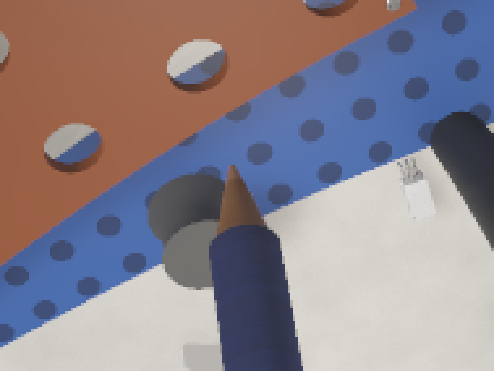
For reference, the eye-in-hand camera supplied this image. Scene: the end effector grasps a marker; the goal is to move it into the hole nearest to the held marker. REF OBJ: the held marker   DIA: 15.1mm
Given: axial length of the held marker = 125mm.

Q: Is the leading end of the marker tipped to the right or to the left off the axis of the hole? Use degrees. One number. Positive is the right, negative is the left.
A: 10
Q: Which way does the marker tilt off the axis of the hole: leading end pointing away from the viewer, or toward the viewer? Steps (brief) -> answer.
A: Leading end at (232, 166)
50 mm back along its center line: (259, 347)
If it were straight, that would be at (293, 316)
The difference has a component of 20.4 px away from the viewer
At about 3.4 px/mm, that's 20.4 / 3.4 = 6.0 mm
Its back end leans asin(6.0 / 50) = 7° that way, so its leading end points toward the viewer
Final answer: Toward
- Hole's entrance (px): (198, 66)
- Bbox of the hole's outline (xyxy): [167, 40, 228, 92]
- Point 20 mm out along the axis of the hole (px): (214, 103)
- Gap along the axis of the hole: 45.6 mm
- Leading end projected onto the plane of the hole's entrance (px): (193, 73)
